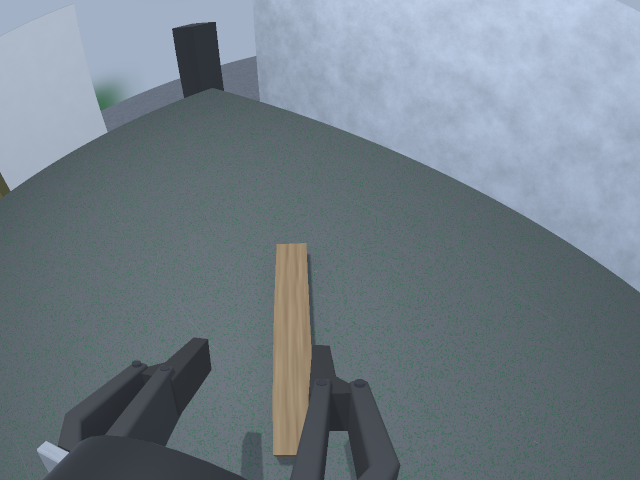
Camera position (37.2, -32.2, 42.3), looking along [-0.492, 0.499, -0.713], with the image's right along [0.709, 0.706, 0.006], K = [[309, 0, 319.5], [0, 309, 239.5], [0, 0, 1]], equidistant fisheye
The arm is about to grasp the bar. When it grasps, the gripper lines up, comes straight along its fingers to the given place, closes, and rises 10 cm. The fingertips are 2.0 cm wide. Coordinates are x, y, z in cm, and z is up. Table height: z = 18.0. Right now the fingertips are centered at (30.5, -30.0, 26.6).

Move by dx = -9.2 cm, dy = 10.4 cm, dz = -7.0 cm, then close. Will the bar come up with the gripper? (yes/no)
yes

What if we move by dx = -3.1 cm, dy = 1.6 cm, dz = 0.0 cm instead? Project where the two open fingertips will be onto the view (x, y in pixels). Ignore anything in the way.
(203, 305) and (294, 309)

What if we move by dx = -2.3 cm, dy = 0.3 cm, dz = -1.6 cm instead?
(201, 337) and (289, 343)

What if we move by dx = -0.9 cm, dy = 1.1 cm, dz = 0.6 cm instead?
(213, 327) and (314, 332)

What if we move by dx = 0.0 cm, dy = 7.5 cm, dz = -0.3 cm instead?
(307, 283) and (395, 284)
